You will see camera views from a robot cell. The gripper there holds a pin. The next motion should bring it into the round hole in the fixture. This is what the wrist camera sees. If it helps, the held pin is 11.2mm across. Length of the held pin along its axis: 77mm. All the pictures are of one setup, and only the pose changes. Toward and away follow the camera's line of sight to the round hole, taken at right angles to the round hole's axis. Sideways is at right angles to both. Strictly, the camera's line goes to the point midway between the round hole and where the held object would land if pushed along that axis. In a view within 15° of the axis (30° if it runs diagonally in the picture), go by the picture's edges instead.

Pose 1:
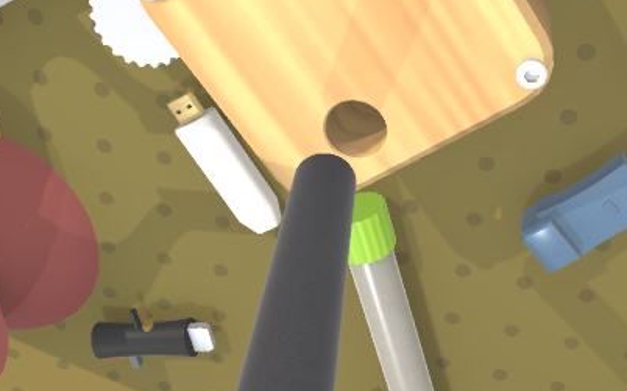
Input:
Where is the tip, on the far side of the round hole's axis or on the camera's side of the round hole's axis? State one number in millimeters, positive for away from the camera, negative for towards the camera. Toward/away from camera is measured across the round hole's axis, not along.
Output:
5.1

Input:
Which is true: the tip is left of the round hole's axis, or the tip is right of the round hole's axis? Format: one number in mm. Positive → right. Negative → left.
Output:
-1.4
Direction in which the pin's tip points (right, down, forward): [-0.01, -0.39, 0.92]
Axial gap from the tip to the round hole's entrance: 11.8 mm

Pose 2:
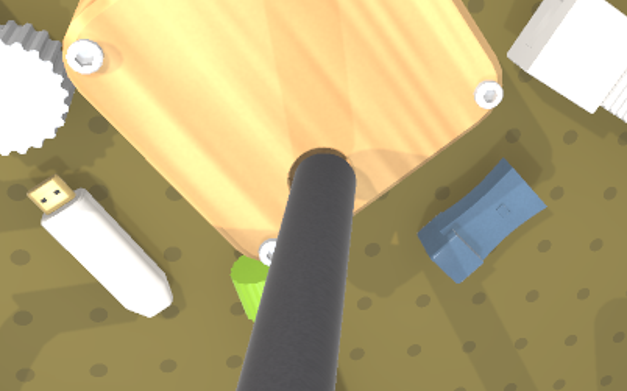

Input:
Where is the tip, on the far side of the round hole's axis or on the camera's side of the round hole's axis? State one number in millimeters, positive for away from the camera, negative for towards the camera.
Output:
-2.0
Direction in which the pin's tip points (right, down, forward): [-0.01, -0.39, 0.92]
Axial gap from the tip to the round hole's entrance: 4.4 mm

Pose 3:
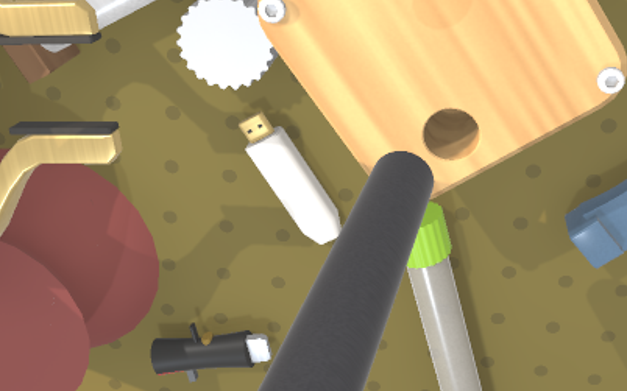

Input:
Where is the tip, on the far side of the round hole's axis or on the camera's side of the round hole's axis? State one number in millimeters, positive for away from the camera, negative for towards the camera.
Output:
-4.3

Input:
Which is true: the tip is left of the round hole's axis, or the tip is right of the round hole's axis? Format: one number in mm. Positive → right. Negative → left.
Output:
-8.5
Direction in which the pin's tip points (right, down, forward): [0.20, -0.40, 0.90]
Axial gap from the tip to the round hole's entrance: 30.0 mm

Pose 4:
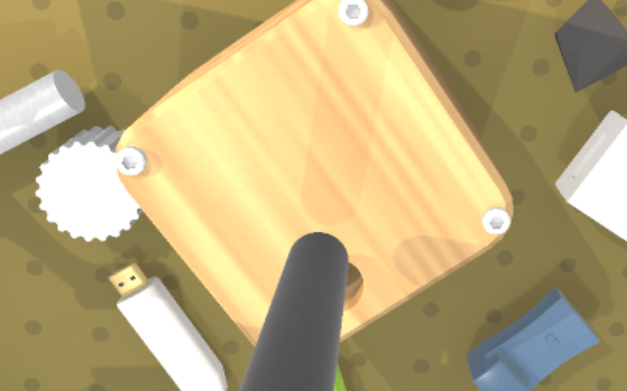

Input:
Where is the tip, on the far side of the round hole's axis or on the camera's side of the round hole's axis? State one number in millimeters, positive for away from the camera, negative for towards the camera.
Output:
-10.0

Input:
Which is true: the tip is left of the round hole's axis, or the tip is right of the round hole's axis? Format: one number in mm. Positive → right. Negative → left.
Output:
-3.4
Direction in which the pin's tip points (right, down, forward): [-0.03, -0.16, 0.99]
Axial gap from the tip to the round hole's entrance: 9.5 mm

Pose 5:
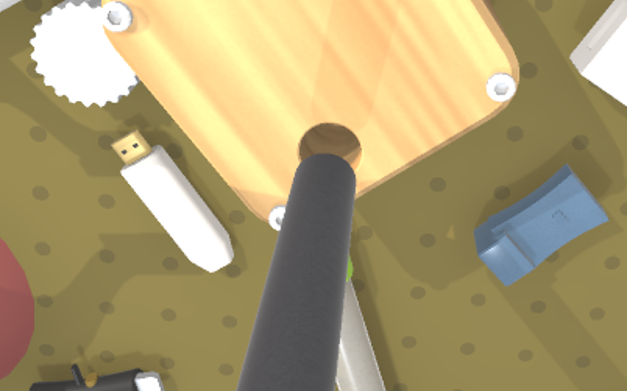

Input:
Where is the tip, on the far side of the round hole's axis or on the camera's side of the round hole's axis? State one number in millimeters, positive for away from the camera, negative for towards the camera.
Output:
0.0

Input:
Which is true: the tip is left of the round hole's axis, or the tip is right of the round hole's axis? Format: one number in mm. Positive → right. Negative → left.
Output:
0.0
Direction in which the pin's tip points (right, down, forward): [-0.01, -0.39, 0.92]
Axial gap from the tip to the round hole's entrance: 11.3 mm

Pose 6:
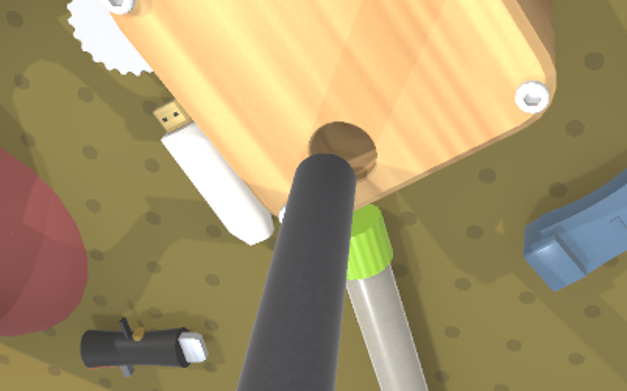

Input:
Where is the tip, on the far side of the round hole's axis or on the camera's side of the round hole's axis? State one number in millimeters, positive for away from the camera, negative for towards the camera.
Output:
5.9

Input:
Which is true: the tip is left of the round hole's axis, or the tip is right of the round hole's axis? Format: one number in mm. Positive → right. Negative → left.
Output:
-1.0
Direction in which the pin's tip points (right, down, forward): [-0.01, -0.39, 0.92]
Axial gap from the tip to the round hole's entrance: 1.0 mm

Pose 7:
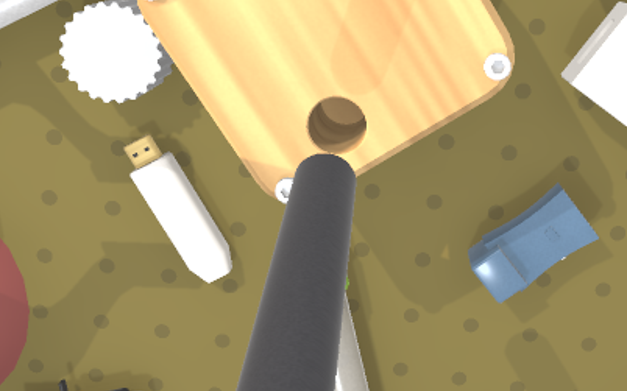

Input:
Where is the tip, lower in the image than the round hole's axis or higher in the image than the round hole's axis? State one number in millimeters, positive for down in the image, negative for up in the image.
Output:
4.5

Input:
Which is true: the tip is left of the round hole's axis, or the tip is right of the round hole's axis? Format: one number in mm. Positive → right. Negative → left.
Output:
-0.5
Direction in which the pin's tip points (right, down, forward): [-0.01, -0.39, 0.92]

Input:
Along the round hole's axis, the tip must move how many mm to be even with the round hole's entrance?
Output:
Hard to tell when looking along the axis: probably 17 to 34 mm. A side view would settle it.

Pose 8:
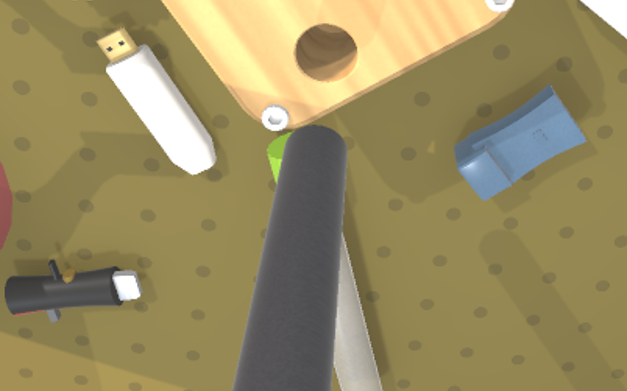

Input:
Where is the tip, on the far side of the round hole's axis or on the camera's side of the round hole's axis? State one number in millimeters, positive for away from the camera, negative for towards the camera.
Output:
9.8
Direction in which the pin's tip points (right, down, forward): [-0.03, -0.47, 0.88]
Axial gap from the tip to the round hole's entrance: 20.7 mm
